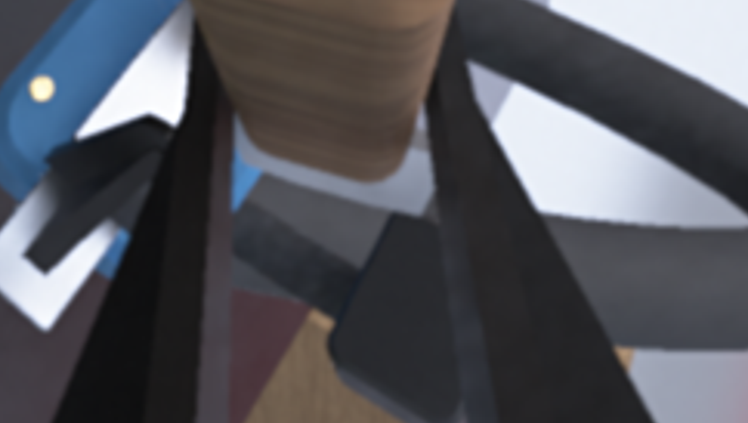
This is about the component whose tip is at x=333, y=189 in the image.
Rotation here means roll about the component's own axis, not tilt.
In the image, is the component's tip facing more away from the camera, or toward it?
away
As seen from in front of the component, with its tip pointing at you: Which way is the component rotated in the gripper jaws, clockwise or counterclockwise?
counterclockwise
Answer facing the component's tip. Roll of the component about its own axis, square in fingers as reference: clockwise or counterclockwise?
counterclockwise
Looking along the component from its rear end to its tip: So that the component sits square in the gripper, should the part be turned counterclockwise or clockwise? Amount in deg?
counterclockwise, 17°
